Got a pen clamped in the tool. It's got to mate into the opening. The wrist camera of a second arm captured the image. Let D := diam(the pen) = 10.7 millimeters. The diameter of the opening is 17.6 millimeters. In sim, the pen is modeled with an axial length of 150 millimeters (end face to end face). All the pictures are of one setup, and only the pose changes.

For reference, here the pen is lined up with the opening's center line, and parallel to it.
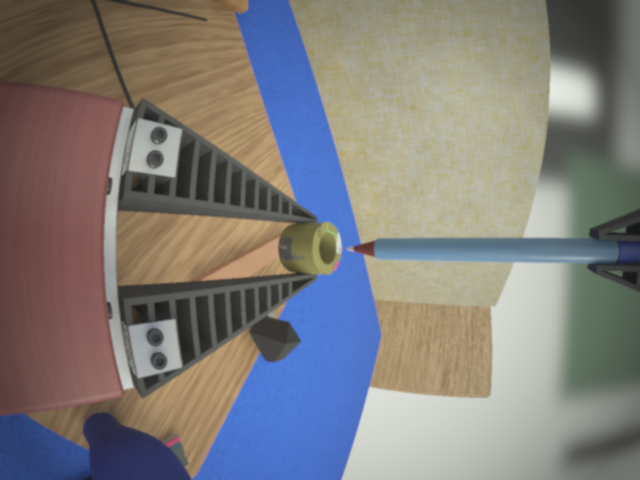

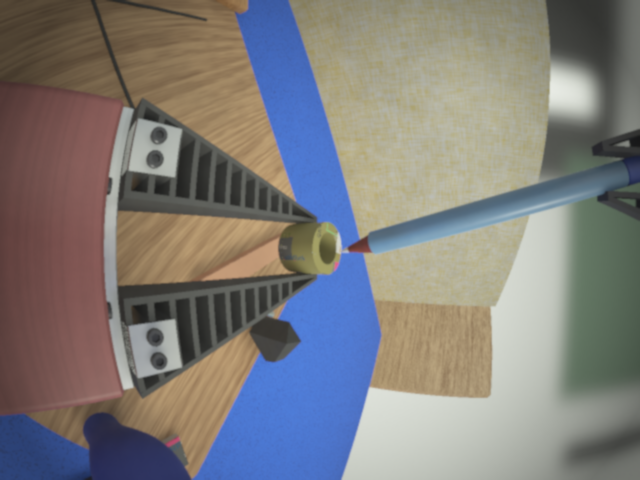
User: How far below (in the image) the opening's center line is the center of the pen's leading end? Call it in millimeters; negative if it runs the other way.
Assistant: 1.4
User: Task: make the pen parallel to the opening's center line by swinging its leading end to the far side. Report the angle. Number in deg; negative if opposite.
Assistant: -3
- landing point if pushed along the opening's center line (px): (318, 251)

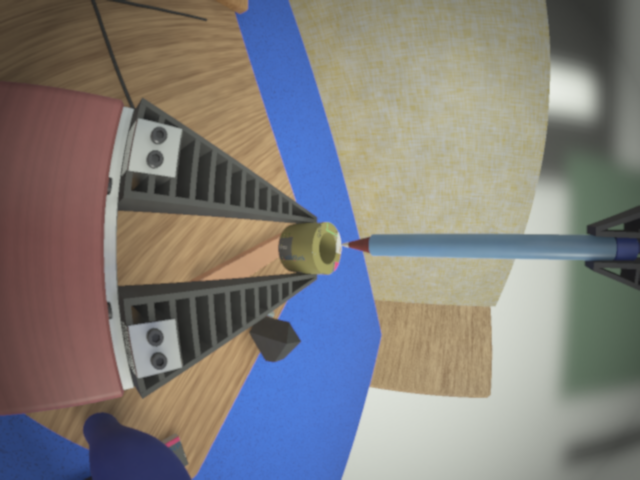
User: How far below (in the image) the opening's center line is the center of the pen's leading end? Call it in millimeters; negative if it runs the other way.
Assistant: -2.0
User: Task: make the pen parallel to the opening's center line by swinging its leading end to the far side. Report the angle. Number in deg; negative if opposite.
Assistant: 0
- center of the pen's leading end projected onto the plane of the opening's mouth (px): (326, 244)

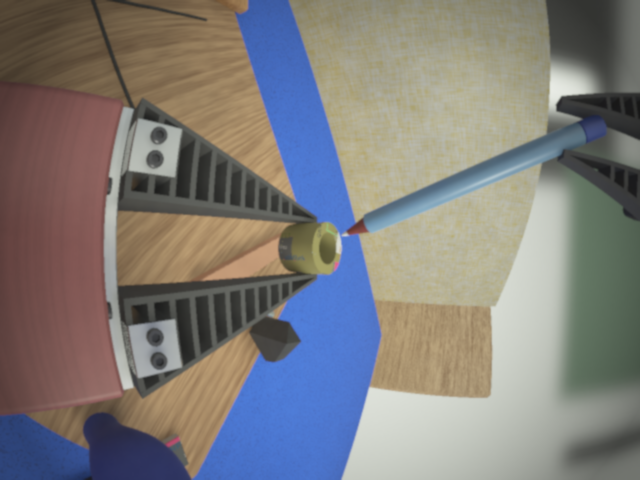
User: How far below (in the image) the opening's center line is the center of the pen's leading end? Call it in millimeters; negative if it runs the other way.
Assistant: -7.1
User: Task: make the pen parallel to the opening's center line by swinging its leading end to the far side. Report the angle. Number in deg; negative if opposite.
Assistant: -2
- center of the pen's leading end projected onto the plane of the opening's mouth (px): (331, 235)

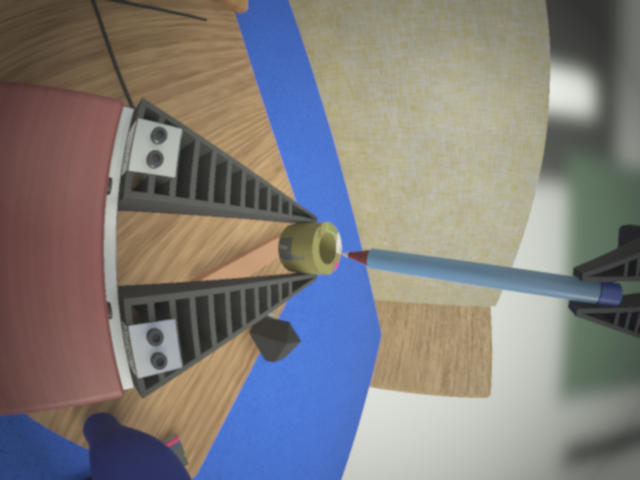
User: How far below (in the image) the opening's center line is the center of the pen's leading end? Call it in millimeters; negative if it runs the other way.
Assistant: 2.8
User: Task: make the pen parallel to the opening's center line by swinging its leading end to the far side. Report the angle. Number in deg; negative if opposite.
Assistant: 1
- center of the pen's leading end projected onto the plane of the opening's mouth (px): (332, 253)

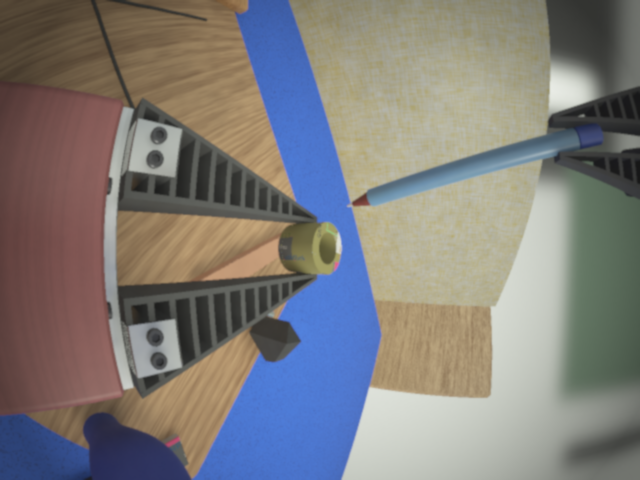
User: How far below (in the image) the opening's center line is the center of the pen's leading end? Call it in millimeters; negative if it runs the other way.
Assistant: -24.0
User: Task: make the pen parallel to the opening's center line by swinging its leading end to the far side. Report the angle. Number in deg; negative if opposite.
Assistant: -6
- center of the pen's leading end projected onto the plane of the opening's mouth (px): (345, 206)

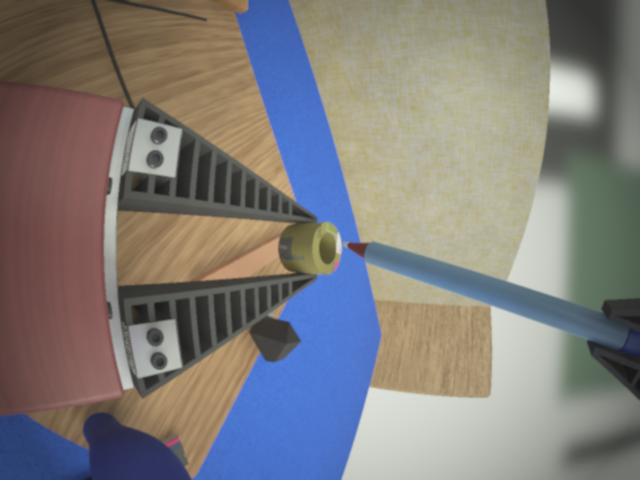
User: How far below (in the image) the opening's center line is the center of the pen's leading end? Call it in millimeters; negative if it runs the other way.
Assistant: -2.8
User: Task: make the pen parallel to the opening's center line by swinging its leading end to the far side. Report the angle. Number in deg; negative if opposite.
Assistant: -8
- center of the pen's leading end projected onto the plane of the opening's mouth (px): (322, 243)

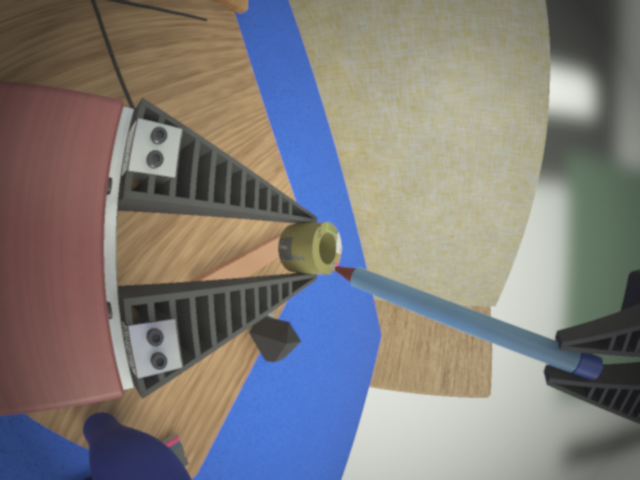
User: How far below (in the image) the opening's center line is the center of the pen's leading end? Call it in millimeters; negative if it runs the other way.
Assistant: 9.5
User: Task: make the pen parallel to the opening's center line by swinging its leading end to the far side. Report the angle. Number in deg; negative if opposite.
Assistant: -2
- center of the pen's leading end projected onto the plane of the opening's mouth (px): (329, 265)
